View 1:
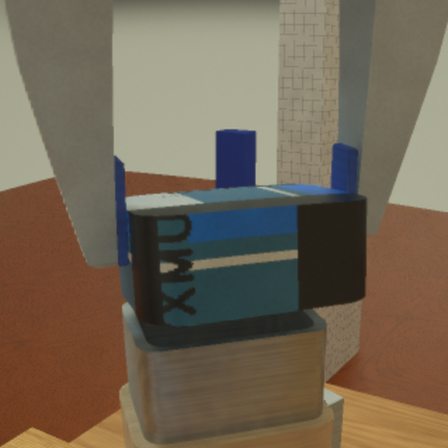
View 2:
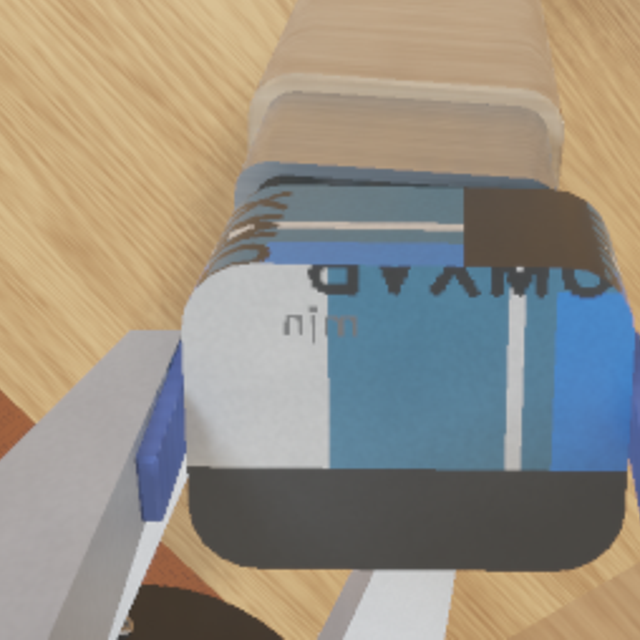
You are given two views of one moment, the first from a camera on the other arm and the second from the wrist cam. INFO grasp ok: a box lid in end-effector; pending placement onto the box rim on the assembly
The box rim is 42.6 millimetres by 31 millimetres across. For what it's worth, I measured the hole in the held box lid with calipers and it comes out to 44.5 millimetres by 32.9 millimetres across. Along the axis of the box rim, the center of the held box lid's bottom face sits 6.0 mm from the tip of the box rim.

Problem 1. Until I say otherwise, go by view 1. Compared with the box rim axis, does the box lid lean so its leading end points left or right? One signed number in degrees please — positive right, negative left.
+2

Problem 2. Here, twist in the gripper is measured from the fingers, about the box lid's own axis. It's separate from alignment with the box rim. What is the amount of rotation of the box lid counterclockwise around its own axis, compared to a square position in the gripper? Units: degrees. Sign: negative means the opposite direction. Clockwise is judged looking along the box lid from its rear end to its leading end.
0

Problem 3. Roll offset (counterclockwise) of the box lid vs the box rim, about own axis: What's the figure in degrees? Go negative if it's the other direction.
+3

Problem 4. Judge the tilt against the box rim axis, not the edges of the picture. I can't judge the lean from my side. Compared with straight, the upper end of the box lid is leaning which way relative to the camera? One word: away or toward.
away

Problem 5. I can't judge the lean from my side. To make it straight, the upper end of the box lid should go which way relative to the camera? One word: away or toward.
toward

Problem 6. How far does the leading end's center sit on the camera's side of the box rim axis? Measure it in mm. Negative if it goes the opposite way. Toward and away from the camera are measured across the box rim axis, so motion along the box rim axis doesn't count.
+2

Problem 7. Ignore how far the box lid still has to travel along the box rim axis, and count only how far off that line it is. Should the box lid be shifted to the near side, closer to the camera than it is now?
No

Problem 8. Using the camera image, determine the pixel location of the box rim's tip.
(220, 314)

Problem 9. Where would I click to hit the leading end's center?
(239, 292)

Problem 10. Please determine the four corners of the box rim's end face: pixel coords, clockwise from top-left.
(119, 301), (285, 283), (334, 329), (138, 354)

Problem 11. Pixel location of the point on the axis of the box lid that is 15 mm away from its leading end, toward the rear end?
(237, 226)

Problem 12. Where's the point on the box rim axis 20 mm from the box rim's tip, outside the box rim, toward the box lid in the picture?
(219, 229)

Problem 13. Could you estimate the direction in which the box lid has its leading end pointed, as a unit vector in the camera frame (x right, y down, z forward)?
[0.02, 0.94, 0.34]

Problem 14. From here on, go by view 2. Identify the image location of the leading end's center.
(416, 322)

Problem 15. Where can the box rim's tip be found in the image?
(393, 273)

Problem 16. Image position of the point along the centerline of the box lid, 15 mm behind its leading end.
(411, 389)

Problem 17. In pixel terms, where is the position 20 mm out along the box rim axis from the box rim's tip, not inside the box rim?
(381, 370)

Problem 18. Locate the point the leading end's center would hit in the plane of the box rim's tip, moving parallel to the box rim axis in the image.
(418, 295)

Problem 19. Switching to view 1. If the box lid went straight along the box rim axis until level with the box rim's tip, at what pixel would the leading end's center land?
(239, 317)

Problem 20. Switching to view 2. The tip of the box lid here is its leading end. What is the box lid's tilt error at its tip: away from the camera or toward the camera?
The tip is off by 6° away from the camera.

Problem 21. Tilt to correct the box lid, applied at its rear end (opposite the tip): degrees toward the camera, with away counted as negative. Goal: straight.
-6°
